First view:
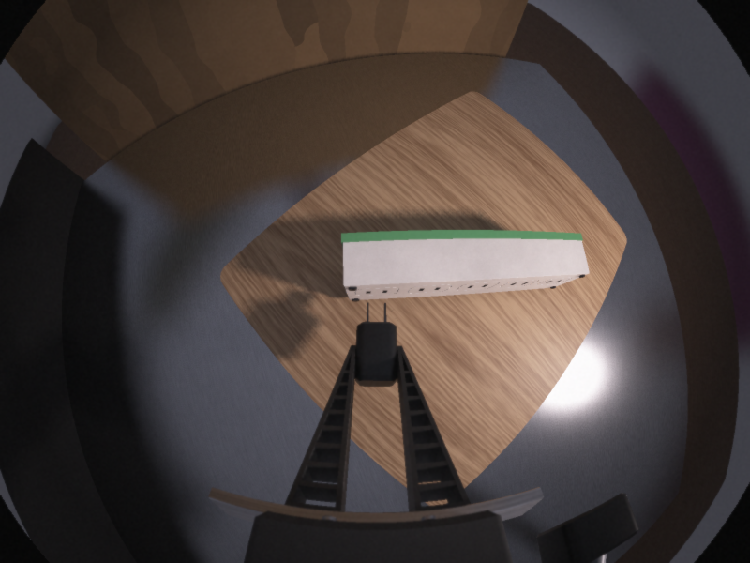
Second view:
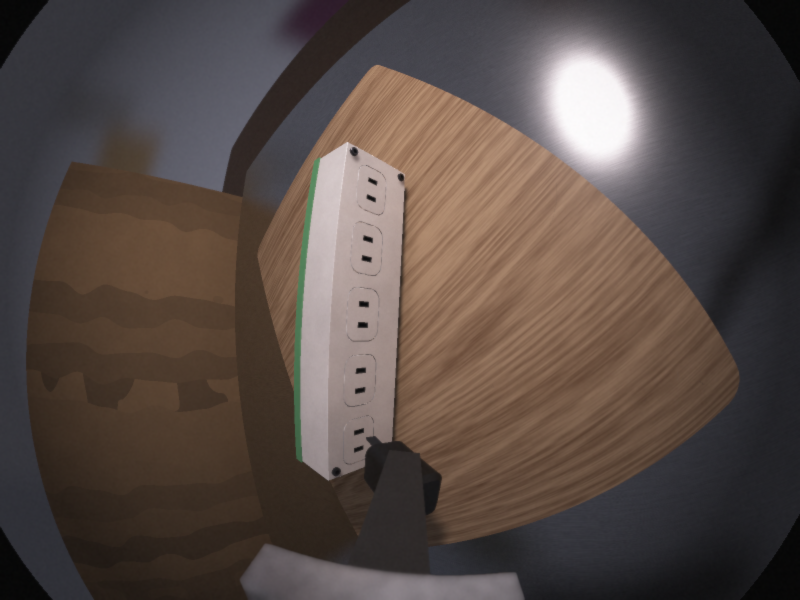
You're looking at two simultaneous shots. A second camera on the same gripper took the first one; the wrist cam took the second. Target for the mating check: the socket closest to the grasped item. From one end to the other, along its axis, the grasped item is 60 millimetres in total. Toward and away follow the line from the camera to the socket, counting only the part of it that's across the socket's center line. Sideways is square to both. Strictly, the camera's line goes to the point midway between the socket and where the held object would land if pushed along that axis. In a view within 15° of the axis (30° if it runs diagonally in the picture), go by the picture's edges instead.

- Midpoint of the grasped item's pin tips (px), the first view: (376, 304)
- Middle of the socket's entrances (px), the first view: (376, 291)
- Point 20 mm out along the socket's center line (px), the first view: (378, 318)
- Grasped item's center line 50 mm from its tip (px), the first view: (376, 369)
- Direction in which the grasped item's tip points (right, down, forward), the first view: [0.01, -0.83, 0.56]
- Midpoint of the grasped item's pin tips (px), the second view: (369, 446)
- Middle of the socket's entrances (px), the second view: (359, 440)
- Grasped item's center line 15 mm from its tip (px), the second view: (379, 457)
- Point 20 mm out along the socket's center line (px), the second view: (381, 451)
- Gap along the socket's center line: 10 mm
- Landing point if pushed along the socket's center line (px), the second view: (359, 441)
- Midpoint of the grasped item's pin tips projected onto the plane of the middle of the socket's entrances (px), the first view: (375, 292)

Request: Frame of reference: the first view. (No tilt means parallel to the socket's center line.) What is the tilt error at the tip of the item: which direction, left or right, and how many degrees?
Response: Right, 3°

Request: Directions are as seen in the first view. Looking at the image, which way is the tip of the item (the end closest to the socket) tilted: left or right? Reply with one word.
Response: right

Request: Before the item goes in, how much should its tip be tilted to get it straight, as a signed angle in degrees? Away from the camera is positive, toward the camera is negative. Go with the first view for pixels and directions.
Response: -20°

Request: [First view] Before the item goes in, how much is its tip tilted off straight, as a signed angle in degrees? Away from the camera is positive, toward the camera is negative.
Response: +20°

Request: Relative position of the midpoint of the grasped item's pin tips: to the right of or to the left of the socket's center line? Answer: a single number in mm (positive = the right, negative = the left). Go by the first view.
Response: -1

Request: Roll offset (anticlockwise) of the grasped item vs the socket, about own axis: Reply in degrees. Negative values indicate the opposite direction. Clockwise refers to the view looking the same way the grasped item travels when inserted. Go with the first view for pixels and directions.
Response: 0
